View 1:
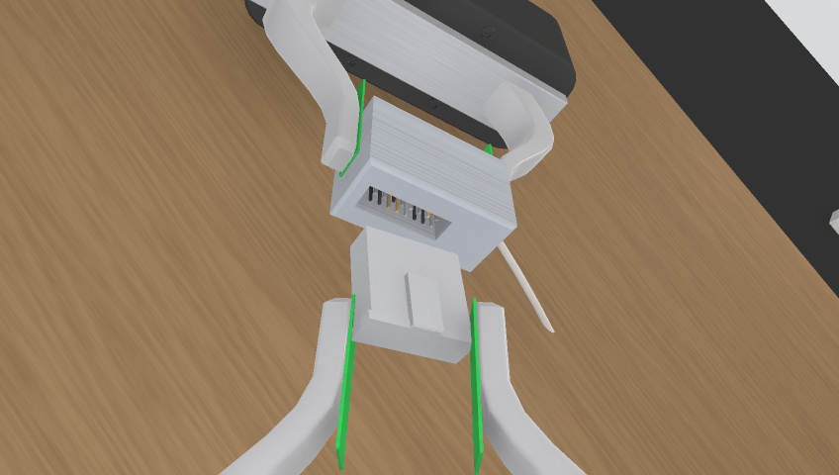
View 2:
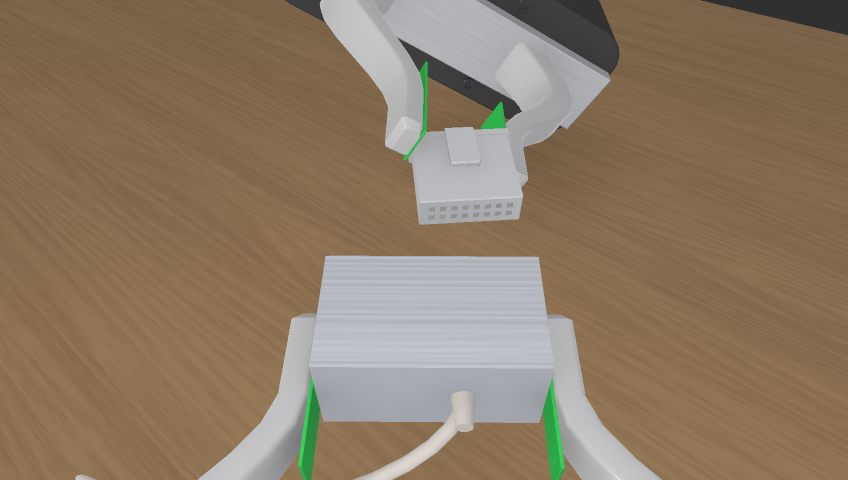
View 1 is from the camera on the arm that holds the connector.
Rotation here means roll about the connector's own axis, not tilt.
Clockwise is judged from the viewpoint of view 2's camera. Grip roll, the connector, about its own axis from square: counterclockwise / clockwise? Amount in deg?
29.6° counterclockwise
